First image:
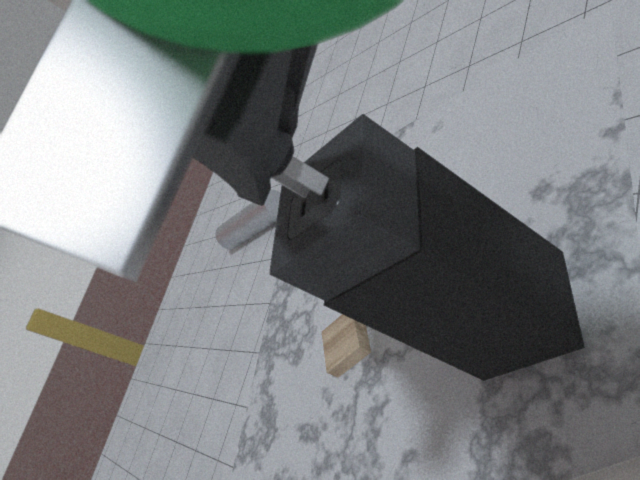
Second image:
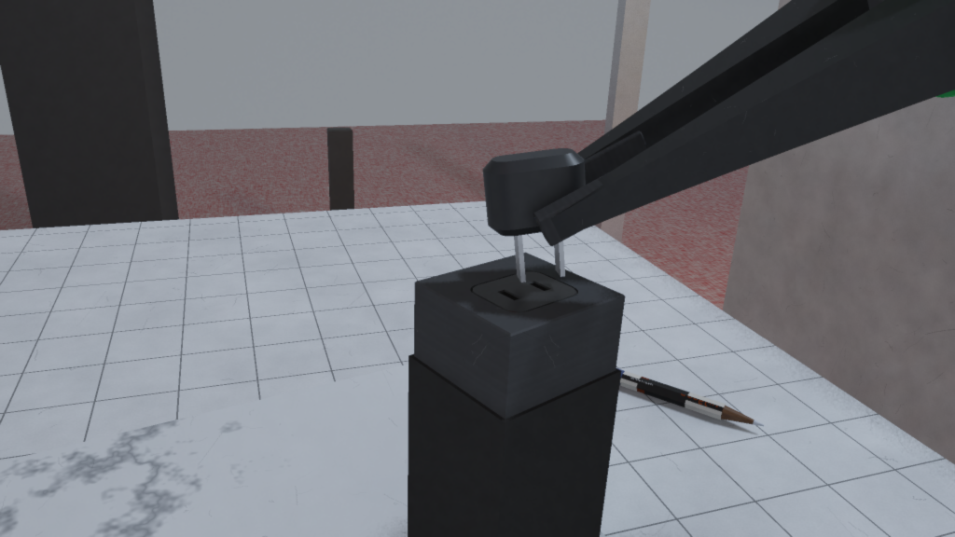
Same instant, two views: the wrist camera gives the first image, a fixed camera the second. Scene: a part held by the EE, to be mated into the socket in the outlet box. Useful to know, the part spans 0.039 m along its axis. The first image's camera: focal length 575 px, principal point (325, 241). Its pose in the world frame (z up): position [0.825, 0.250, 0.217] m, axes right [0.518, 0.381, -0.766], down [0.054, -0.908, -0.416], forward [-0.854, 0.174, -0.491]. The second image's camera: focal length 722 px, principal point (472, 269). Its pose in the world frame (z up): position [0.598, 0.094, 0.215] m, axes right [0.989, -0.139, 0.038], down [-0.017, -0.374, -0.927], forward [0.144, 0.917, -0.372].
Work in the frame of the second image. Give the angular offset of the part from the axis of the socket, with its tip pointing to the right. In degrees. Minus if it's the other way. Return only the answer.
+8

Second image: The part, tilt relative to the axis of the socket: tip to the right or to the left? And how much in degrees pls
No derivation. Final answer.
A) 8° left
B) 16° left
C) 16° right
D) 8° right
D

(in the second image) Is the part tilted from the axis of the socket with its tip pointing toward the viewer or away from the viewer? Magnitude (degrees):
Toward, 1°

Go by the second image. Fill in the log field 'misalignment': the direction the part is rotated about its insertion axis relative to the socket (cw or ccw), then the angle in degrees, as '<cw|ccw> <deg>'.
cw 30

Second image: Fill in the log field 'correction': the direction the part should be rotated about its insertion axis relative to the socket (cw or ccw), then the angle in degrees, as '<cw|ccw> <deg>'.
ccw 30

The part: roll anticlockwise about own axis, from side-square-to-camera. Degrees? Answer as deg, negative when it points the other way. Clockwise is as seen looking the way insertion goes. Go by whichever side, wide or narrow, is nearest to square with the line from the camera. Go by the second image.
+12

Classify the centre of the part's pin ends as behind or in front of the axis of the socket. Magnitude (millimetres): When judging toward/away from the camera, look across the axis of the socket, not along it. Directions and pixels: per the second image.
Behind, 4 mm

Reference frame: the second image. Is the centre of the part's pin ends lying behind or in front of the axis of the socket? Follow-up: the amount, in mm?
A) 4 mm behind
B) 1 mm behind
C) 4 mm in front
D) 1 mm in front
A

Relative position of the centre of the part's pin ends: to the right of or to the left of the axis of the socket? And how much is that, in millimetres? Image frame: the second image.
Right, 5 mm

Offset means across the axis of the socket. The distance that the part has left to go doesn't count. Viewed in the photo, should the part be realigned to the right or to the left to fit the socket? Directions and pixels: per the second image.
Left
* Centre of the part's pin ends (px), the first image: (317, 189)
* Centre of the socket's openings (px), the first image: (314, 199)
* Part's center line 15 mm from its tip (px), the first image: (280, 167)
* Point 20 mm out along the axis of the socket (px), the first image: (268, 173)
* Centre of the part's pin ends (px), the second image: (540, 277)
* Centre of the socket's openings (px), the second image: (524, 290)
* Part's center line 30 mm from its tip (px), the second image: (534, 184)
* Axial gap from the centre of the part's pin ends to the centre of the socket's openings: 3 mm
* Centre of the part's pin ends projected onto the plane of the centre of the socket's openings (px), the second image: (540, 286)
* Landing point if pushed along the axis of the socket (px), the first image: (324, 193)

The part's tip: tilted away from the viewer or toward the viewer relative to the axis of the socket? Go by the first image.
Toward

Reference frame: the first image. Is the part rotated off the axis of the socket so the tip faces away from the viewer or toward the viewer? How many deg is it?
Toward, 8°
